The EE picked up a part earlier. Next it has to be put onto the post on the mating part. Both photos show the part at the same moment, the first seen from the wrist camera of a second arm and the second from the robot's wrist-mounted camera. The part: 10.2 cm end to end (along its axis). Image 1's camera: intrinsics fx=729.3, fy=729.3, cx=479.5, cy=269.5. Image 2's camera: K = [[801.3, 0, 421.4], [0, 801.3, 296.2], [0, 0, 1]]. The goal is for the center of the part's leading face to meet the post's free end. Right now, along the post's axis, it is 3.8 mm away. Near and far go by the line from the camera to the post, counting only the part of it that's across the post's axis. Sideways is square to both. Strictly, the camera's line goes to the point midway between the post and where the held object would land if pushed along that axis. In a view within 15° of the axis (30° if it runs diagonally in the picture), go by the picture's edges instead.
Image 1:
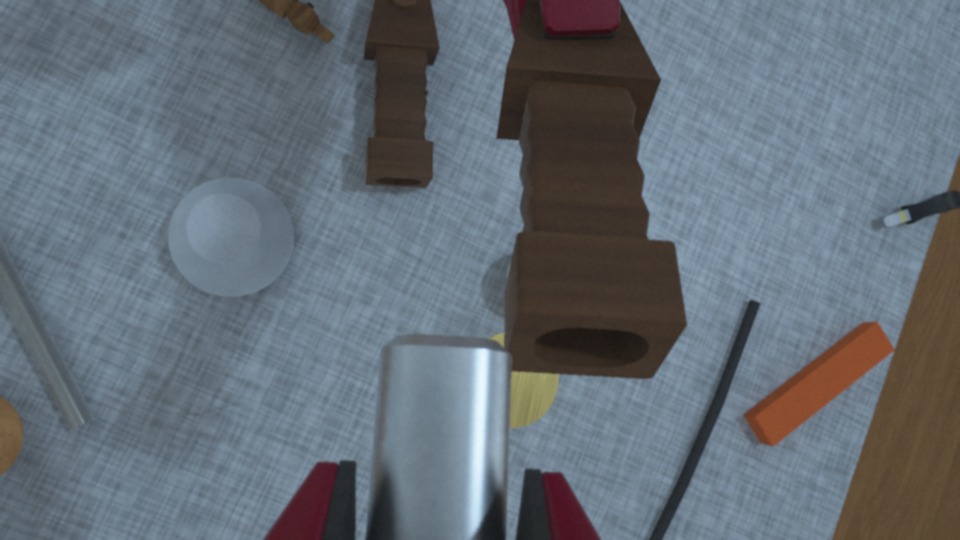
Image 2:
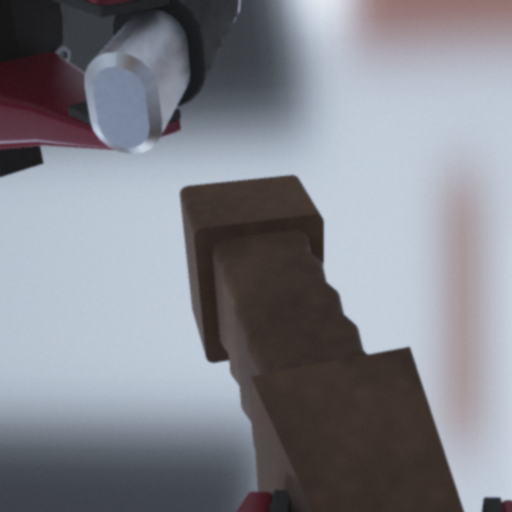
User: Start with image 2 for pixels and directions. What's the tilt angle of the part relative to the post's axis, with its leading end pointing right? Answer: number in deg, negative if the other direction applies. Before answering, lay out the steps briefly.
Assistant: Leading end at [244, 246]
50 mm back along its center line: [310, 402]
If it were straight, that would be at [205, 411]
The difference has a component of 92.8 px right
At about 6.45 px/mm, that's 92.8 / 6.45 = 14.4 mm
Its rear end leans asin(14.4 / 50) = 17° that way, so its leading end points left
Final answer: -17

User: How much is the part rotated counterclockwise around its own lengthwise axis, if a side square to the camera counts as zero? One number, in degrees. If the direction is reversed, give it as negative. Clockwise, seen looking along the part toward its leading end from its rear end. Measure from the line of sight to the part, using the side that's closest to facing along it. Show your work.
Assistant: Across its leading end, its midline runs from [185, 253] to [300, 238]
Square to the camera, that would run from [189, 267] to [298, 225]
So it's rolled about 16° clockwise
Final answer: -16

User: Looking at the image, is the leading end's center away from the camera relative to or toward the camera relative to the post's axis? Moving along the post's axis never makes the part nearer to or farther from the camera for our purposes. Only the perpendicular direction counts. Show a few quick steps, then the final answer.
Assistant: Image 2: leading end at [244, 246], post at [121, 108]
Image 1: leading end at [590, 348], post at [447, 340]
Let g be the gap along the axis, d the offset away from image 2's camera, and s the offset to the right in image 2
s ≈ 30.8 mm
In image 2 it looks 9.2 mm out along the axis: 0.43 g + 0.88 d - 0.19 s = 9.2
In image 1 it looks 0.0 mm out along the axis: 0.99 g + 0.07 d - 0.16 s = 0.0
Solving: g = 3.9 mm, d = 15.2 mm
Final answer: Away

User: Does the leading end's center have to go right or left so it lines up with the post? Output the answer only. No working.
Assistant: Left

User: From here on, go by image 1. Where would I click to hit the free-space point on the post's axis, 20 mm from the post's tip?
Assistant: [454, 216]

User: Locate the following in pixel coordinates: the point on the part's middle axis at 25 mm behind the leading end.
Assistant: [583, 238]

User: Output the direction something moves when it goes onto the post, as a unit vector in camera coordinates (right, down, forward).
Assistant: [-0.04, 0.96, -0.27]

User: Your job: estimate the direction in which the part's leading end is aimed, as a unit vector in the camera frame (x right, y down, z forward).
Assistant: [-0.02, 0.83, -0.56]

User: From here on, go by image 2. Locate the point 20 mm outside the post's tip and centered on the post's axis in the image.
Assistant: [91, 151]

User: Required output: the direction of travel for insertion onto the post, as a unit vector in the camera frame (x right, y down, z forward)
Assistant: [-0.07, -0.55, 0.83]

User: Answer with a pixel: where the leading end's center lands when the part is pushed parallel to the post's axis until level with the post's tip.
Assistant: [246, 236]

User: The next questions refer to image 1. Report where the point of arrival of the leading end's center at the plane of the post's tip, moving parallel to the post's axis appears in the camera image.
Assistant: [590, 369]

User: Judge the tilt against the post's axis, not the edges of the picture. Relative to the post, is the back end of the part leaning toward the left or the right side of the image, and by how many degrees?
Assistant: Toward the left side, 2 degrees

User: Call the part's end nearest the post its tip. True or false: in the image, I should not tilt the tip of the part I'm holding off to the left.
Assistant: False

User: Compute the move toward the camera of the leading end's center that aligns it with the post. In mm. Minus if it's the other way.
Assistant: 24.9

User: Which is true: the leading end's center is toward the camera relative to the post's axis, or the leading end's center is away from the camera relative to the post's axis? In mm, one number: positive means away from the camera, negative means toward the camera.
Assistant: 24.9
